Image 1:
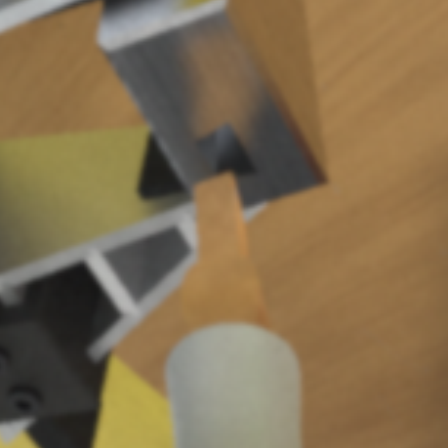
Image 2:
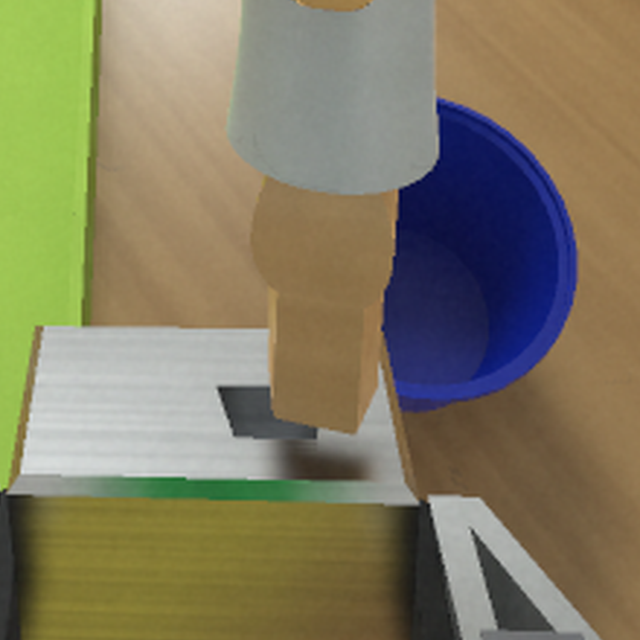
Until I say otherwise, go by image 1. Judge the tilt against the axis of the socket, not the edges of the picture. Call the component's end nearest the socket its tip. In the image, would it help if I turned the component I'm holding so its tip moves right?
Yes

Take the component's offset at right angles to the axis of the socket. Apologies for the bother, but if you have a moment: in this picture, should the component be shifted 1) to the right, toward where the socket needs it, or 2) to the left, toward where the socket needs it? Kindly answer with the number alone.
1

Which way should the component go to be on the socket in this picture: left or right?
right

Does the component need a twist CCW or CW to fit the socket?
It needs a 13° twist CCW.

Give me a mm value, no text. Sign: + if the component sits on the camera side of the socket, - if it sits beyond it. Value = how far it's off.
-3.4

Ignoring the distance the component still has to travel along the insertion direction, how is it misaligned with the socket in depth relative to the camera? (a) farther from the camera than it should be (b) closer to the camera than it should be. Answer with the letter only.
a

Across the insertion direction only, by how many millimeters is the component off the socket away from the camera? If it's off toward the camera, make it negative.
+3.4 mm
